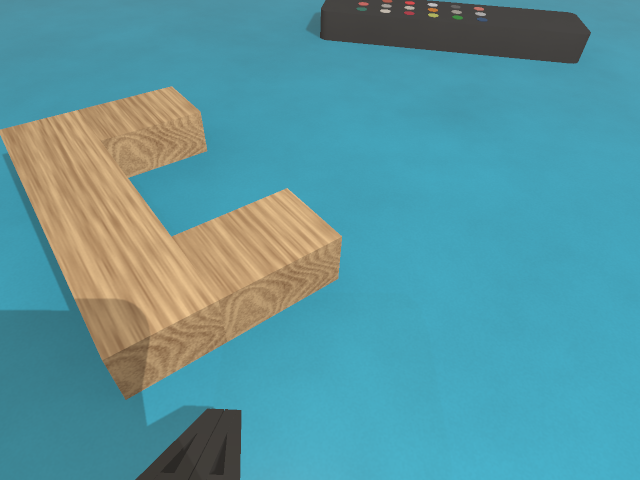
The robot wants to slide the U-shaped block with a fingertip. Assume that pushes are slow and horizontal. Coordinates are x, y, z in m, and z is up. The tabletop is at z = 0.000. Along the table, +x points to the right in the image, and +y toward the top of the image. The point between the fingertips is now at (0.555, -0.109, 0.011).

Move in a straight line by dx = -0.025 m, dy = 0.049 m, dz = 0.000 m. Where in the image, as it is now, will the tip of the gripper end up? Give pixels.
(164, 269)

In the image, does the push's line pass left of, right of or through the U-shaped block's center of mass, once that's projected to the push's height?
Through it

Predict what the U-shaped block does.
It slides along with almost no turn.

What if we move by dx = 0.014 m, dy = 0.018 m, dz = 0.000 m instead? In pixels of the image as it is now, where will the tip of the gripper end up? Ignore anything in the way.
(291, 365)

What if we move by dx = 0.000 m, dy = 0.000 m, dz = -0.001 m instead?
(224, 439)
